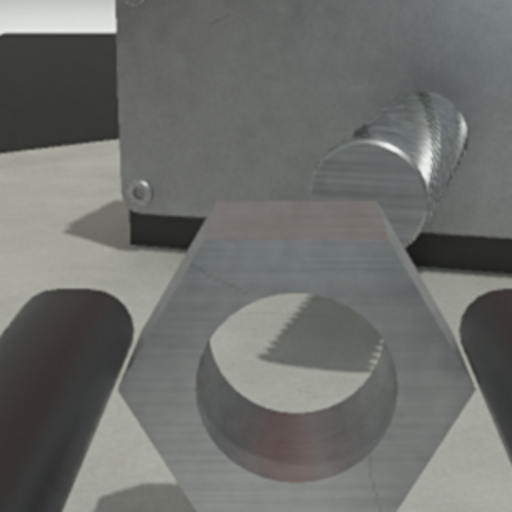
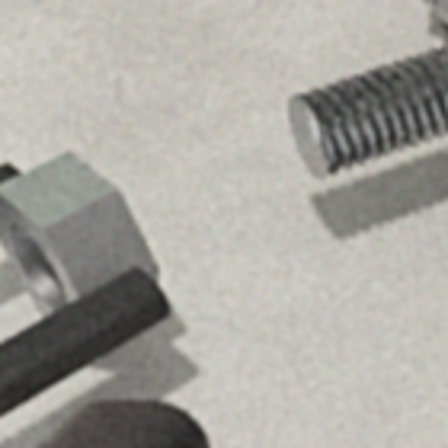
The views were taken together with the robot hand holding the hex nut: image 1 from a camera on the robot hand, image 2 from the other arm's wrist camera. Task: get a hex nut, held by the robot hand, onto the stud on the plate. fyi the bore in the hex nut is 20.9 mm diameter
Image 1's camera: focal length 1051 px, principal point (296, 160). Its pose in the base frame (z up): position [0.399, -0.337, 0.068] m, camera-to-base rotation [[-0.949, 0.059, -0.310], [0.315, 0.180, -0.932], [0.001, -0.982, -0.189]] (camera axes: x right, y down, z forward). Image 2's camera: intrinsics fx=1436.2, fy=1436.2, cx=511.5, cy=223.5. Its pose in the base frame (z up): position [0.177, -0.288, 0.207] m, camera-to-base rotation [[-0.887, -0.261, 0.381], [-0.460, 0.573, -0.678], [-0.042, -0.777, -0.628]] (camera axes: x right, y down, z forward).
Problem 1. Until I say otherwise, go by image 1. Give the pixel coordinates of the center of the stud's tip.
(367, 200)
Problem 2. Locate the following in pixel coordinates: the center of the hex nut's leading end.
(296, 331)
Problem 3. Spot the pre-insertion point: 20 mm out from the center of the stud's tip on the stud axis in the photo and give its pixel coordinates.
(339, 231)
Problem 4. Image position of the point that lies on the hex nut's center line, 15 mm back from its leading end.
(296, 382)
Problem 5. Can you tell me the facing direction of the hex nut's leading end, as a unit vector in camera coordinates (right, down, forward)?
[0.00, -0.20, 0.98]
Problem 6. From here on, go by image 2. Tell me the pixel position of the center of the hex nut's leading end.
(112, 230)
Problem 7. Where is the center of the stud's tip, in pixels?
(304, 138)
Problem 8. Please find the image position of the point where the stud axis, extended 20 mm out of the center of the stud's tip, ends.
(215, 169)
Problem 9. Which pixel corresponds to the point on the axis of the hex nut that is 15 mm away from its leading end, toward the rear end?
(47, 266)
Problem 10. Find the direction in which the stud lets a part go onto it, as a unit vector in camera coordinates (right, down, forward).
[0.87, -0.34, 0.36]
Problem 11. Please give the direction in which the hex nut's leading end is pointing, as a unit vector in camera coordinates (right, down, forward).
[0.72, -0.47, 0.52]
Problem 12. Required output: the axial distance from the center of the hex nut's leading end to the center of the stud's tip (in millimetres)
44 mm
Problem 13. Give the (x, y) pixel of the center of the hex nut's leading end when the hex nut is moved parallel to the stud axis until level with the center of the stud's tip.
(308, 162)
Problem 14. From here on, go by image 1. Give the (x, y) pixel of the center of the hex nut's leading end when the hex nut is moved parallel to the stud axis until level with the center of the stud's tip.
(366, 238)
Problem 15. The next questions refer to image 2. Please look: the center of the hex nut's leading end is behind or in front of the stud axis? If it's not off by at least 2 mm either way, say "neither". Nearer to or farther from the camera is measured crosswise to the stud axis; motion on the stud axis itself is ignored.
behind
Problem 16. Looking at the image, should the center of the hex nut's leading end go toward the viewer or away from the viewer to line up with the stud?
toward
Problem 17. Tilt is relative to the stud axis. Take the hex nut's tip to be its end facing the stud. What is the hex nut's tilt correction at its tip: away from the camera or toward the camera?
The tip needs 12° toward the camera.
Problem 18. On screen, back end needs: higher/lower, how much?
Higher, 9°
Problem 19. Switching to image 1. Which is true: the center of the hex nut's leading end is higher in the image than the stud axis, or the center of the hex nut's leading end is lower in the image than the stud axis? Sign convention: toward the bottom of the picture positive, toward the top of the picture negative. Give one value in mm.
6
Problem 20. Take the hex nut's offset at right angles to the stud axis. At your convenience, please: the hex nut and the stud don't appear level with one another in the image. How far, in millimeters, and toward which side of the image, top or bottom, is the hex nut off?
Toward the bottom, 6 mm
